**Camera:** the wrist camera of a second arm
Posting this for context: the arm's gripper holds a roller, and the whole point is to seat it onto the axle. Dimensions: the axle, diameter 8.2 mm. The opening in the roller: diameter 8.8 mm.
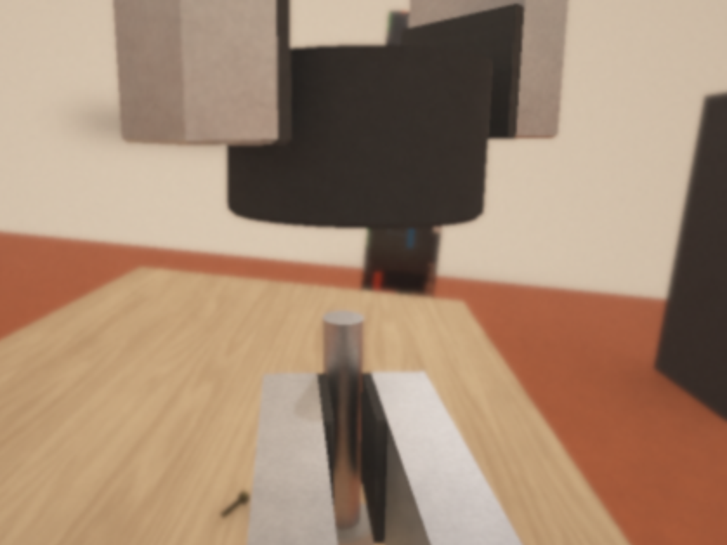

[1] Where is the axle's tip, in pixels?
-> (343, 317)

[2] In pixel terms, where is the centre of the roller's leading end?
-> (352, 212)

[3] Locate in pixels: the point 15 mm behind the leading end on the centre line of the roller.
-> (354, 109)

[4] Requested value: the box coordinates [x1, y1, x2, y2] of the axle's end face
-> [322, 310, 363, 324]

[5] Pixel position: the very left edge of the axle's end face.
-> (322, 316)

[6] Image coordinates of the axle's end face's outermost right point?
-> (363, 318)

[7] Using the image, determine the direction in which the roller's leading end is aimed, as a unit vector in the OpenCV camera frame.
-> [-0.01, 0.99, 0.15]

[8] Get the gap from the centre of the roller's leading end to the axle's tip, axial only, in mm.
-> 24.4

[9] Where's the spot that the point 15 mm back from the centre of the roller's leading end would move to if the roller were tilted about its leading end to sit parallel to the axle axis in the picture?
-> (353, 109)

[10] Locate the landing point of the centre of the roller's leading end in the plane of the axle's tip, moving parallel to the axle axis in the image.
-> (350, 365)

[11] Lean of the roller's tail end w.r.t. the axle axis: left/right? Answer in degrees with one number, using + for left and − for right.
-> -1

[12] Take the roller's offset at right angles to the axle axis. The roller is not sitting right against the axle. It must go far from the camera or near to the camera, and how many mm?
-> Far from the camera, by 22.6 mm.

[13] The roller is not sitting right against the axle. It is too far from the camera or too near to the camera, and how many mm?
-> Too near to the camera, by 22.6 mm.

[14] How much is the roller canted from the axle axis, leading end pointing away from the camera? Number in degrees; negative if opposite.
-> -2

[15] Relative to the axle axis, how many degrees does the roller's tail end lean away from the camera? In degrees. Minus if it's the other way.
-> 2
